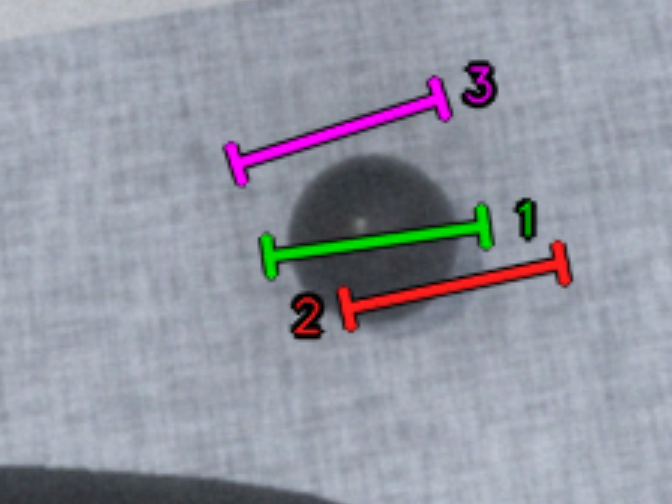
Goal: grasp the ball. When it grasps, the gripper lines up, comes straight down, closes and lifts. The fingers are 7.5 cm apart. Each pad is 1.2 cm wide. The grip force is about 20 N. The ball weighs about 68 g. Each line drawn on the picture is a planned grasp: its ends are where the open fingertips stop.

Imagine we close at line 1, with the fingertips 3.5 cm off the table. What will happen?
It's held firmly, and lifts cleanly.
